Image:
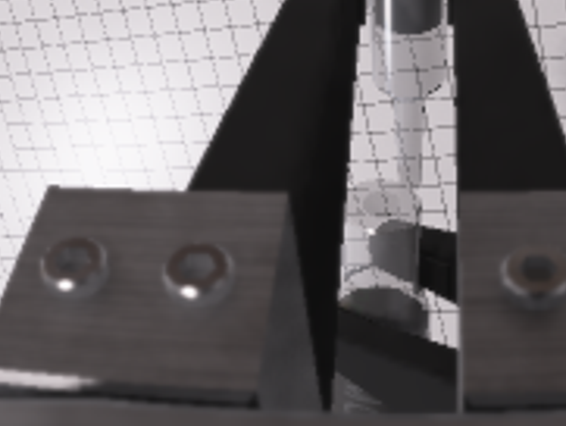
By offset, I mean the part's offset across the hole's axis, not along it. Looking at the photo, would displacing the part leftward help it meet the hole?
Yes
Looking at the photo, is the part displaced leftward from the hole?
No
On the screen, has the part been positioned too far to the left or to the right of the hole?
It has been positioned too far to the right.
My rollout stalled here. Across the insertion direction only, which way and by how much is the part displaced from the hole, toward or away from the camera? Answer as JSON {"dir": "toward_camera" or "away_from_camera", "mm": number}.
{"dir": "away_from_camera", "mm": 4.7}
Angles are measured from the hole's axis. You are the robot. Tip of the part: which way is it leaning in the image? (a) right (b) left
a
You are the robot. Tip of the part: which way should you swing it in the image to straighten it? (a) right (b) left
b
